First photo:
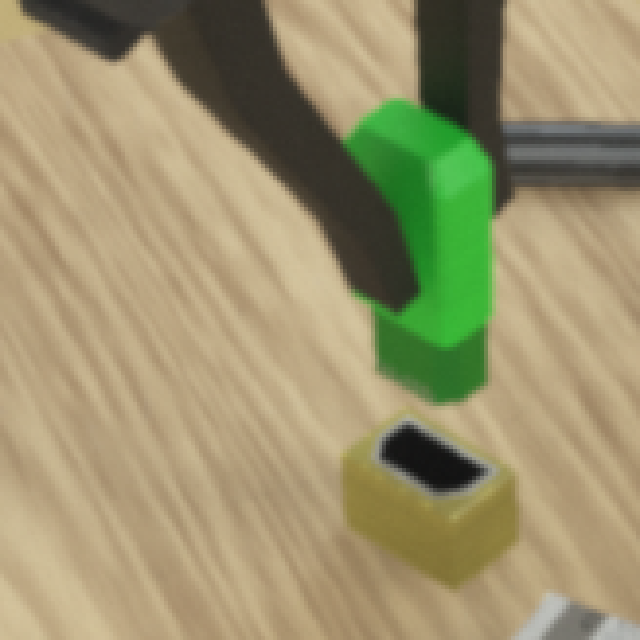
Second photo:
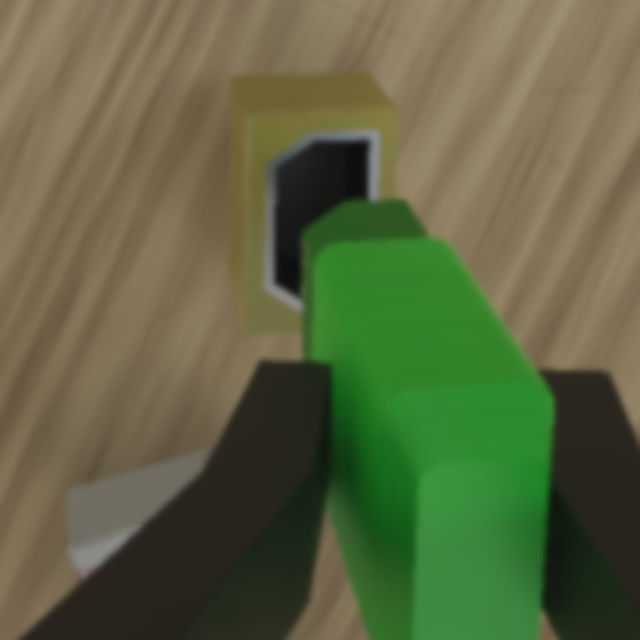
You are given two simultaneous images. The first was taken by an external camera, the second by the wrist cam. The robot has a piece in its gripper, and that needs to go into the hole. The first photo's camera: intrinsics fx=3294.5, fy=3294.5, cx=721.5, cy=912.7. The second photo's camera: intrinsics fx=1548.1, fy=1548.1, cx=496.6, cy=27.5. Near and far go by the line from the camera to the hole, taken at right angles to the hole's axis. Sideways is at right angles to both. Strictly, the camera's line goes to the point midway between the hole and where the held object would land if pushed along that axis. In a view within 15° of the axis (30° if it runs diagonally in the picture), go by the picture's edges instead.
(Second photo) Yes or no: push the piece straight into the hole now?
Yes. It's lined up and straight, so guide it straight in.
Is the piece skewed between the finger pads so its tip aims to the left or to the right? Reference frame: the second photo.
Left
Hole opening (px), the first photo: (428, 461)
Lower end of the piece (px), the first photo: (425, 375)
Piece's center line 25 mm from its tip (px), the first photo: (420, 275)
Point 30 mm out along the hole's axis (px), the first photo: (423, 346)
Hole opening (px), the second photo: (321, 224)
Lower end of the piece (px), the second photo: (352, 291)
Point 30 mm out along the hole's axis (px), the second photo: (363, 314)
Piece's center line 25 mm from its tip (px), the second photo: (395, 384)
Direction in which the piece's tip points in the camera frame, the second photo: [-0.27, -0.23, 0.94]
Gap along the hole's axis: 23 mm
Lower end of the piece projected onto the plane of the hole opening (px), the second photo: (321, 225)
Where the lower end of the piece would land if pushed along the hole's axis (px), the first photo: (429, 461)
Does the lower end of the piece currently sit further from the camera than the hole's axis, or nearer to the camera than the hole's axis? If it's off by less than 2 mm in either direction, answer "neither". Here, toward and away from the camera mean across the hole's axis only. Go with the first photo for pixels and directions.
neither
